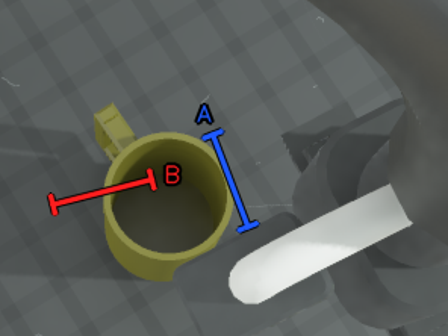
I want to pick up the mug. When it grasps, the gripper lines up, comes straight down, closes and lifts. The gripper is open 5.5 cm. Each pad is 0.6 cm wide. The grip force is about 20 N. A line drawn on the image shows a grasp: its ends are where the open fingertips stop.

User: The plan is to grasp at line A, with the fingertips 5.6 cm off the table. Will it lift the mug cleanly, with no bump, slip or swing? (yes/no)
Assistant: no
